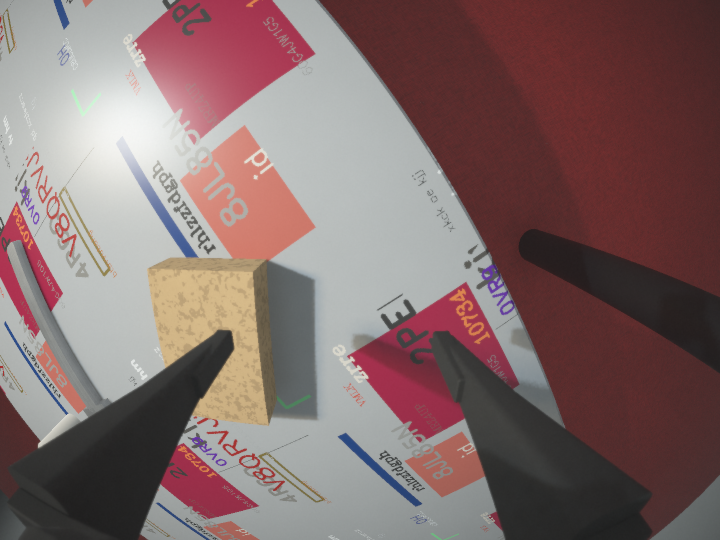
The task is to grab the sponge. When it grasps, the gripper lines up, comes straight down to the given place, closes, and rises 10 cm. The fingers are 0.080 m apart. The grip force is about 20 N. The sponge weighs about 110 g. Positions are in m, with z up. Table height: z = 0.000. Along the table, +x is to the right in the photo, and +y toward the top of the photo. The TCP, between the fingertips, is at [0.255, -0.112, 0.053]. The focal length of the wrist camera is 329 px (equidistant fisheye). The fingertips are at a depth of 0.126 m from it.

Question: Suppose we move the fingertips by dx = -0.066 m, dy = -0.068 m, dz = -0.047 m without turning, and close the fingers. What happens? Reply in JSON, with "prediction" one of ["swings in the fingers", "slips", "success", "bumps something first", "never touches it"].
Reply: {"prediction": "success"}

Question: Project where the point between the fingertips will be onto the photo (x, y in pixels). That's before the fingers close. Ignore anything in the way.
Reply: [236, 399]

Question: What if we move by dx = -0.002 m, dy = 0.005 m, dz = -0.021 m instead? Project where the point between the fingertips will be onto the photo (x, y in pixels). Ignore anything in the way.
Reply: [328, 310]

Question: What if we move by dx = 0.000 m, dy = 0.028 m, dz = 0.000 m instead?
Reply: [328, 274]
